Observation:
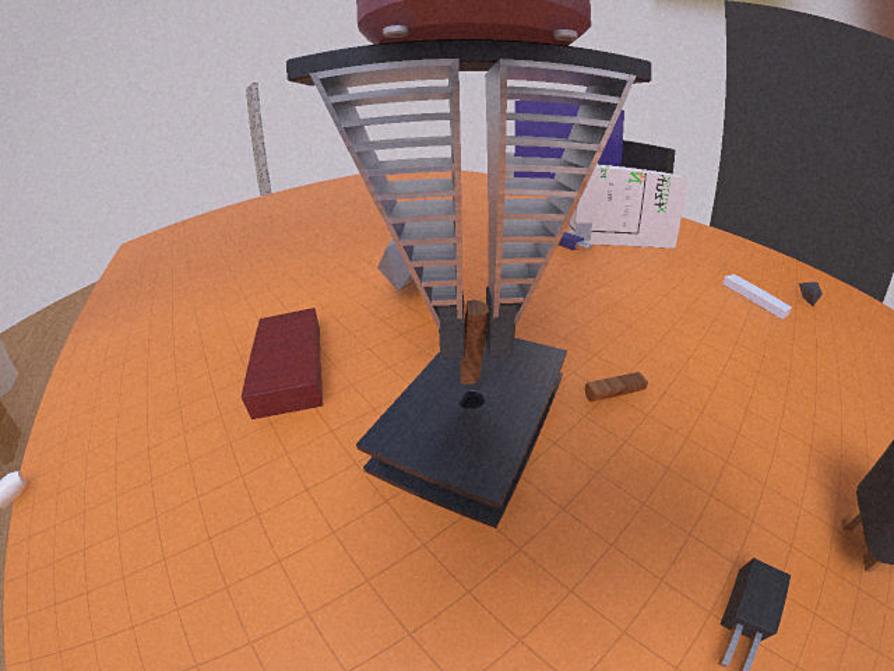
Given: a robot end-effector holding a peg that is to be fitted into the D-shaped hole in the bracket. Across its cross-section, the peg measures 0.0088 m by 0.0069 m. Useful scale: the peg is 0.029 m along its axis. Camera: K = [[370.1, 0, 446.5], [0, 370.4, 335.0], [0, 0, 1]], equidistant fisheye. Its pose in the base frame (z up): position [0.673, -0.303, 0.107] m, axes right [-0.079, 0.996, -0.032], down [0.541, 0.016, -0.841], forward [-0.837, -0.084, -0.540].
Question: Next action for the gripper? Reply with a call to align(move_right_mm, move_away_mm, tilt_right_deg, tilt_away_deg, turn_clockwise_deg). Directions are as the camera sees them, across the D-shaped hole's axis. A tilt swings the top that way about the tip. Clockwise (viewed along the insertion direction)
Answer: align(1.3, -3.1, -5, 5, 29)

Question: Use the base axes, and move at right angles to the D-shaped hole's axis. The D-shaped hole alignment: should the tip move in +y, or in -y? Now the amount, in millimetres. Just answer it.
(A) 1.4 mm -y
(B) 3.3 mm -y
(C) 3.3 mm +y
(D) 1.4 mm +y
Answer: D

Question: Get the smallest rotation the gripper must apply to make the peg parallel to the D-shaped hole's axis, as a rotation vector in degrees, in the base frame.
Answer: [5, -4, 0]

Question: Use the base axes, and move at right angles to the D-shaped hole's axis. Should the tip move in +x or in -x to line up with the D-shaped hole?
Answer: +x

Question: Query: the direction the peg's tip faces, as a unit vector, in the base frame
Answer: [-0.08, -0.09, -0.99]

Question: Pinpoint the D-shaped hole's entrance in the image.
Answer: (471, 399)

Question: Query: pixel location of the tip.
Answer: (467, 375)

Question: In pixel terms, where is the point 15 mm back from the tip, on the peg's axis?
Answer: (471, 342)

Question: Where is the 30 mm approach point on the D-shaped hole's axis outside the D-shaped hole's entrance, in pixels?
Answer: (471, 328)

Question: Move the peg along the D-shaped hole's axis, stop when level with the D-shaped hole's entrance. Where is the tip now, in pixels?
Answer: (467, 393)

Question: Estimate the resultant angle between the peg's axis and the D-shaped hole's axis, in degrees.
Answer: 7
